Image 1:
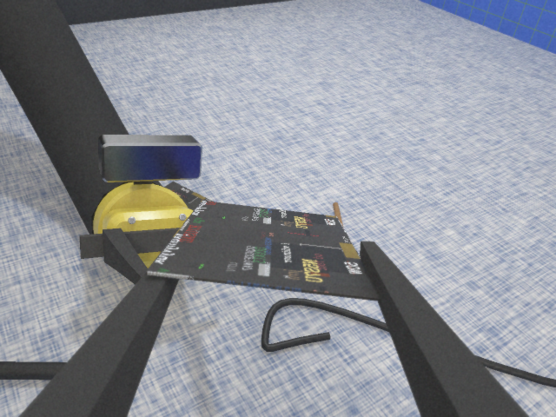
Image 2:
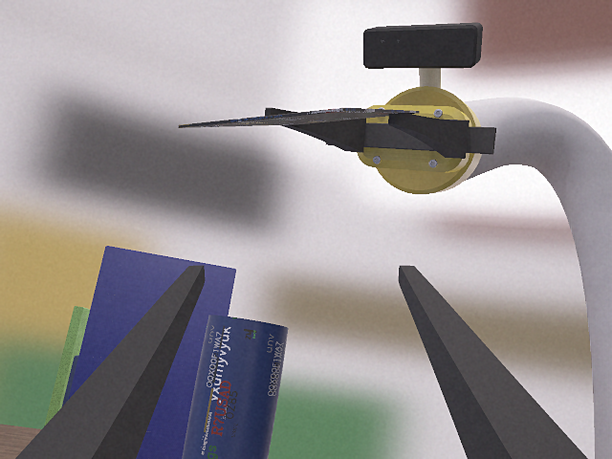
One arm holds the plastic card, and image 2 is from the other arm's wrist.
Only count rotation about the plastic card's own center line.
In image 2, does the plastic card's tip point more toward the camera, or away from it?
toward

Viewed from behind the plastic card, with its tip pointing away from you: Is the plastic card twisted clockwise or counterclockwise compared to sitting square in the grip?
clockwise

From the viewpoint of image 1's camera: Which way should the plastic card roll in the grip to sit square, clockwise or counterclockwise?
counterclockwise

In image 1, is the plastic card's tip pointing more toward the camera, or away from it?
away
